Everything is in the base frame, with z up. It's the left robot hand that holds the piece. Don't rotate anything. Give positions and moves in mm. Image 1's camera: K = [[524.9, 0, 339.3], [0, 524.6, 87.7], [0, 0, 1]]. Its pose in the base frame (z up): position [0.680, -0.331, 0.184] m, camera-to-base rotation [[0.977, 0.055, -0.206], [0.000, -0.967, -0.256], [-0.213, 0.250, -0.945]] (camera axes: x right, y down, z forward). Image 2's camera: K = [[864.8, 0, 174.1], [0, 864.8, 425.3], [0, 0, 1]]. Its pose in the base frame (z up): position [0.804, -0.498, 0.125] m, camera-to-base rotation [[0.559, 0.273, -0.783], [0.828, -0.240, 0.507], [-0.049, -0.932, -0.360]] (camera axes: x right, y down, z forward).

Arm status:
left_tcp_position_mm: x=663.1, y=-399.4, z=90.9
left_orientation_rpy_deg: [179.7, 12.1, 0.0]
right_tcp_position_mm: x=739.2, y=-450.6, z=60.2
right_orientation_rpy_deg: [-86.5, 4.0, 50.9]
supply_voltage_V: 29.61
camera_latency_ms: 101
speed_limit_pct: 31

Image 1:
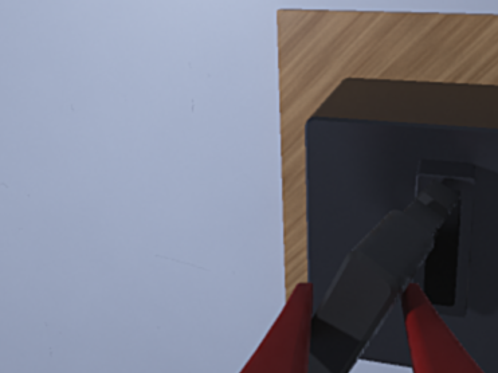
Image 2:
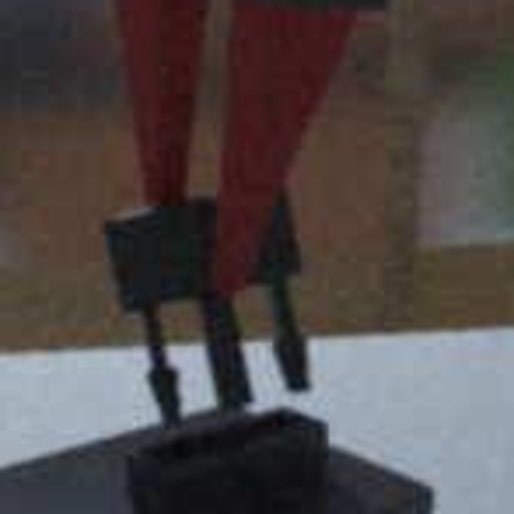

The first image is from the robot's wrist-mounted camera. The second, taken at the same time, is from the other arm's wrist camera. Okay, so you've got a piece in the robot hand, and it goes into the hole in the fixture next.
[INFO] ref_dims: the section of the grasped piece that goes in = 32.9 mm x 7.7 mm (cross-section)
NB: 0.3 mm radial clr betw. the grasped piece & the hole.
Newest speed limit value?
31%
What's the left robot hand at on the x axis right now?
663.1
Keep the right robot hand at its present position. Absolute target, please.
x=739.2, y=-450.6, z=60.2
